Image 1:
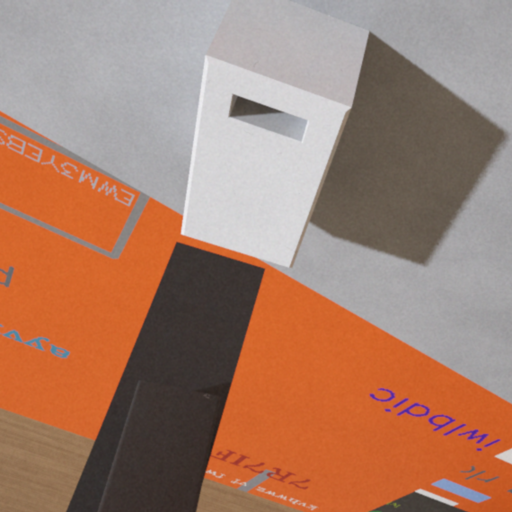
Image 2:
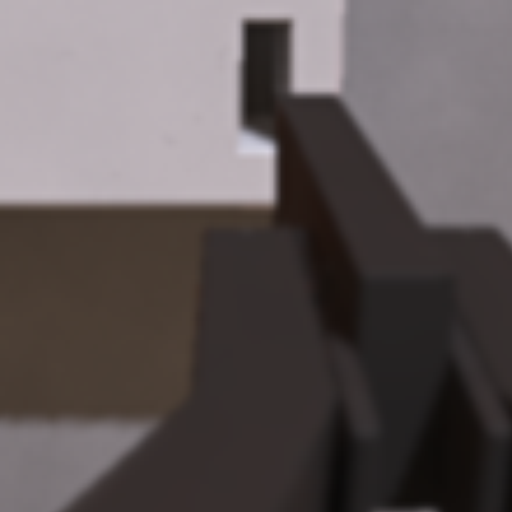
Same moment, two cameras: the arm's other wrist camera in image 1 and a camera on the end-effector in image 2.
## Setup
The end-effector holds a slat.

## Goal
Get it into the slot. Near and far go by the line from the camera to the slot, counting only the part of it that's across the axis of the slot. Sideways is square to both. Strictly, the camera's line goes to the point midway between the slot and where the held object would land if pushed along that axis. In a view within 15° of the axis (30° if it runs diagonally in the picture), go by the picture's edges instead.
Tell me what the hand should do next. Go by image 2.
It's lined up and straight, so push it straight in.
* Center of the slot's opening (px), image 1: [268, 119]
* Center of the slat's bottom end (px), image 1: [219, 264]
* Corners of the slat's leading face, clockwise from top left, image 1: [176, 240], [265, 267], [259, 286], [174, 260]
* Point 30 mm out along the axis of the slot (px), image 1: [236, 212]
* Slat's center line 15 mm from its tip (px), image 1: [197, 328]
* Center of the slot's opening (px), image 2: [265, 86]
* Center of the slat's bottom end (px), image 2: [304, 174]
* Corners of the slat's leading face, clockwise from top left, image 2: [276, 92], [336, 92], [330, 254], [272, 254]
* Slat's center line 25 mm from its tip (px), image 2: [337, 251]
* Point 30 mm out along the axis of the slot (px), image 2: [289, 140]
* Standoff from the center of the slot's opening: 43.6 mm
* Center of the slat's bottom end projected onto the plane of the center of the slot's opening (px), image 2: [265, 88]
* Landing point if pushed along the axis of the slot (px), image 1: [269, 119]
